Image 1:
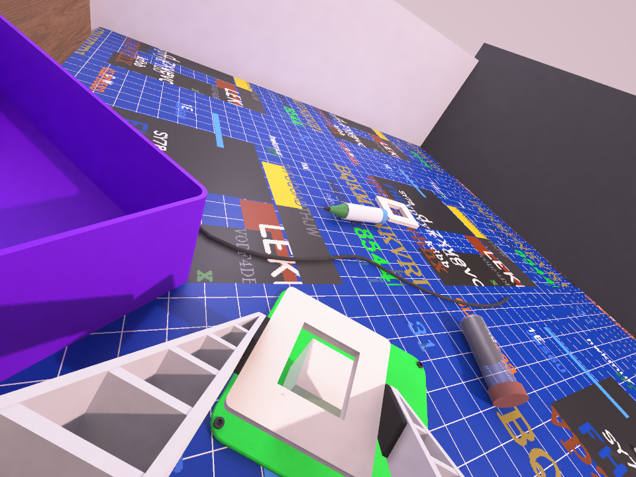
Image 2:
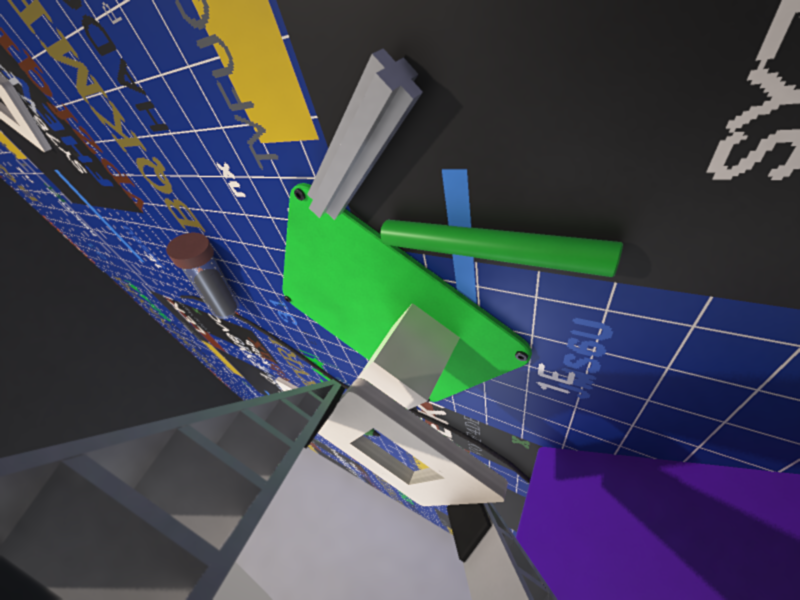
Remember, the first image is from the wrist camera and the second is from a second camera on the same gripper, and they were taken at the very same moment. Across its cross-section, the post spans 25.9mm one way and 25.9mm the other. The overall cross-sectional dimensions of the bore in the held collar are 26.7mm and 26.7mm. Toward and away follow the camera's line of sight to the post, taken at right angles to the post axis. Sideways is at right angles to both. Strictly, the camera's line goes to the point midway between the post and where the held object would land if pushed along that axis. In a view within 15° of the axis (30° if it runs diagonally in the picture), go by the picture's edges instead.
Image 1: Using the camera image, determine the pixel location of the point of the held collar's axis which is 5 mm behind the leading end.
(322, 366)
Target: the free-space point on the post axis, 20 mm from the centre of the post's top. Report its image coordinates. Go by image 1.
(347, 352)
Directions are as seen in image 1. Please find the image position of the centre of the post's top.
(328, 372)
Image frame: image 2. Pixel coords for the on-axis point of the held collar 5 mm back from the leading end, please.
(393, 458)
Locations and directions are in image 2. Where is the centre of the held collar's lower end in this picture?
(399, 445)
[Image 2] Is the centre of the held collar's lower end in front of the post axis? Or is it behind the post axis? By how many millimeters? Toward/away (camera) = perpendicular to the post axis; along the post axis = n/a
In front, 12.6 mm
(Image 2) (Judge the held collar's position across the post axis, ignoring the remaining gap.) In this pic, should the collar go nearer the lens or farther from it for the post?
Farther
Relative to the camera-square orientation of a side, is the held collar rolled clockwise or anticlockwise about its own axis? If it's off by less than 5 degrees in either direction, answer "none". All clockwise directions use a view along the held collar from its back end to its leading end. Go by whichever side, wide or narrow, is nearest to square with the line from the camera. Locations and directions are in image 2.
Clockwise
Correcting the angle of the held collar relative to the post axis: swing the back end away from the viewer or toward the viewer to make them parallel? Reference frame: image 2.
Away
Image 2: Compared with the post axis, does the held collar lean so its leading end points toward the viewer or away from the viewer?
Away
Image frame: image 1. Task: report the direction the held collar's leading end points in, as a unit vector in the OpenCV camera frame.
[-0.36, 0.66, 0.66]
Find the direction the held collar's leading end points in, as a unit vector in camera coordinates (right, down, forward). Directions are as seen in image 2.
[0.44, -0.63, 0.64]
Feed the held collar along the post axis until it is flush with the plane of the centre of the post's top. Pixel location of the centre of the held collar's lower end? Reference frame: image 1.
(298, 391)
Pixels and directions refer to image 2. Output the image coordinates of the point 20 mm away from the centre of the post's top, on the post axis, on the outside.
(364, 431)
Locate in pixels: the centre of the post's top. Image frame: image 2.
(389, 388)
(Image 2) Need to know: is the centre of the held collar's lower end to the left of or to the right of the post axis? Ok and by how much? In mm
Right, 13.5 mm
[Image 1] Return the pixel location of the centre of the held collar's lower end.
(317, 371)
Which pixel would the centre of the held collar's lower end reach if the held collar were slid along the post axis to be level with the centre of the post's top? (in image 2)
(424, 396)
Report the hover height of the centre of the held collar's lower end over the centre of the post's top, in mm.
20.1 mm
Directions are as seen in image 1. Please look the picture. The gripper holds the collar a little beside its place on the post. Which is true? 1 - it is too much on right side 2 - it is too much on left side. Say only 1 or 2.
2
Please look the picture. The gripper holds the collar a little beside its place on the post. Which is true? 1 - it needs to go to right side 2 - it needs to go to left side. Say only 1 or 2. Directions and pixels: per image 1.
1
